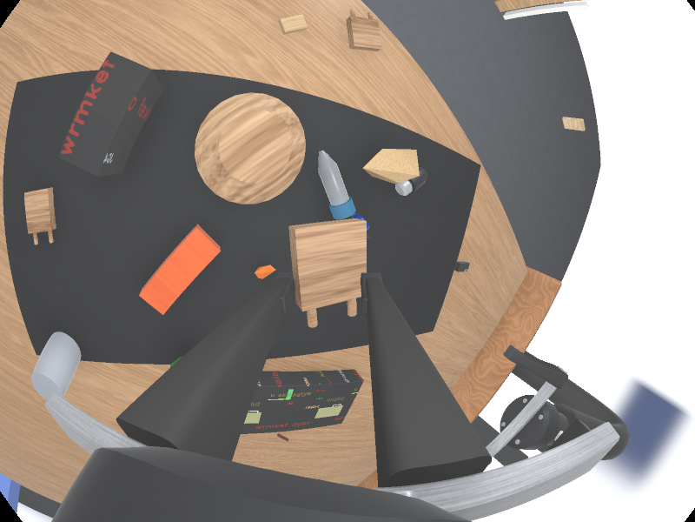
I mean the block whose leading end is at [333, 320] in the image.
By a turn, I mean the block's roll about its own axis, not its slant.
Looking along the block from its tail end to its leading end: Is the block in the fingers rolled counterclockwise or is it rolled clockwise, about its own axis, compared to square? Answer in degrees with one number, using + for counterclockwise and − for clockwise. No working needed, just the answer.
29.3
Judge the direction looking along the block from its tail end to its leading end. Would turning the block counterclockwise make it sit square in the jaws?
no
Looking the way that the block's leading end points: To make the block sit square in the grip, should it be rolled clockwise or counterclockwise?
clockwise
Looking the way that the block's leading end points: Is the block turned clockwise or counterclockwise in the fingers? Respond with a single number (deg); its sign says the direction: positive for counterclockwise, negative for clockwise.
29.3
